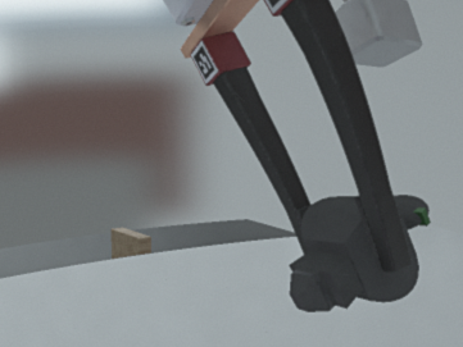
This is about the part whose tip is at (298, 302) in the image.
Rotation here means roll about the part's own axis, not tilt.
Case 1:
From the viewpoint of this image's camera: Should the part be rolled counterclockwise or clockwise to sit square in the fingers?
counterclockwise
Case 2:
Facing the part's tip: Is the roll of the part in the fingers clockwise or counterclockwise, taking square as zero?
clockwise
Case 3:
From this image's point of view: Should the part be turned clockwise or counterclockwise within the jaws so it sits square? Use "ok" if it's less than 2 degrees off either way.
counterclockwise
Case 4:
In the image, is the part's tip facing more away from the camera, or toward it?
toward
